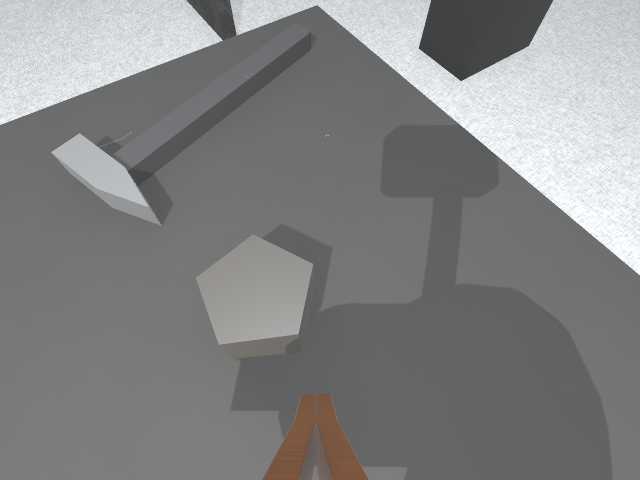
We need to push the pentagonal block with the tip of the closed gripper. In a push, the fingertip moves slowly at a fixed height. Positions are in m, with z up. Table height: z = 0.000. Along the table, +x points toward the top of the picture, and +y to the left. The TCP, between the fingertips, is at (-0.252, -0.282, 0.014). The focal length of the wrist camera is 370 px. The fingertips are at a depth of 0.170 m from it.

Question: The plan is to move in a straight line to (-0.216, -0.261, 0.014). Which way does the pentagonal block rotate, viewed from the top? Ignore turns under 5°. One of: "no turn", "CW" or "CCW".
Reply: no turn

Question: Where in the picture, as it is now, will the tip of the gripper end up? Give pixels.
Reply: (275, 333)

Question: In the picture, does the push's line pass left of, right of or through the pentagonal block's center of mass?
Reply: Through it

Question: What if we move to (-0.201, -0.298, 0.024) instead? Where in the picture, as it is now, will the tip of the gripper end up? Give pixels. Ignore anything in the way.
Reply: (348, 300)

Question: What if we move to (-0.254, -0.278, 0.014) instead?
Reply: (306, 416)
